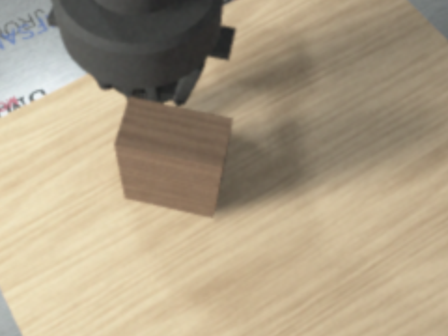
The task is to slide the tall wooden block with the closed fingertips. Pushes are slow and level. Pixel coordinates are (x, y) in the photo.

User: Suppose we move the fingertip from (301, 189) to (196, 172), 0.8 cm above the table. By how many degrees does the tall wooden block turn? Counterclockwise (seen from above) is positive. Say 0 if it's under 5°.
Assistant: 15
